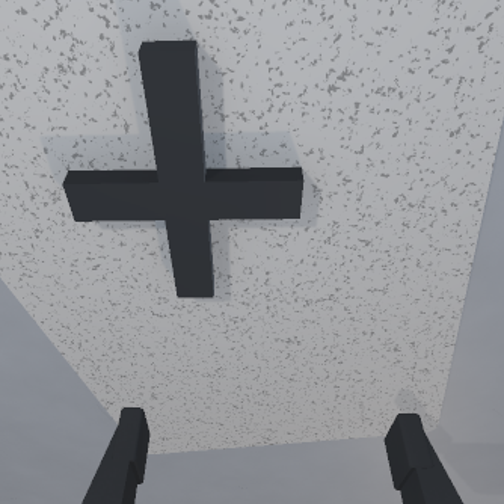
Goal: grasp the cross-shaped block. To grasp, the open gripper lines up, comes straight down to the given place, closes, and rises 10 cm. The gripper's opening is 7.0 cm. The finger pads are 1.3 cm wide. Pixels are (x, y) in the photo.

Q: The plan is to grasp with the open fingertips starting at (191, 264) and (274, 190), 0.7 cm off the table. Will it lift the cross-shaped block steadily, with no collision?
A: No
